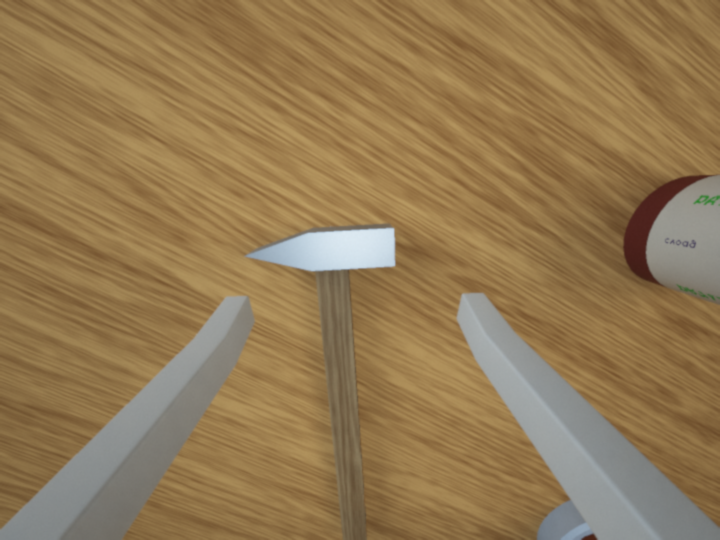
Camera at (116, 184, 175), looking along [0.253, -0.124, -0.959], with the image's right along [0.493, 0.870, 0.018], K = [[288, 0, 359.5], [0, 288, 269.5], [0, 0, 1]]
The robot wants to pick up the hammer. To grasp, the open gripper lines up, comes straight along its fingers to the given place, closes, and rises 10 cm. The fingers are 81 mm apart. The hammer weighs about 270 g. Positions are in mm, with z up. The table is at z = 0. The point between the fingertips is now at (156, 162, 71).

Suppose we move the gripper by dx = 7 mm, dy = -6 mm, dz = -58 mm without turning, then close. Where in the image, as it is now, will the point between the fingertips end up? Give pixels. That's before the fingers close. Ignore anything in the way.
(352, 283)

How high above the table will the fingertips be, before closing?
14 mm

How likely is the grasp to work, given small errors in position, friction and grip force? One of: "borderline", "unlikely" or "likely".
likely

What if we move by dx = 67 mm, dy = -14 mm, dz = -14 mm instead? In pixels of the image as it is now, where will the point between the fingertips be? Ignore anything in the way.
(397, 416)

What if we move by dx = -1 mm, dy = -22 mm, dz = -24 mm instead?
(314, 307)
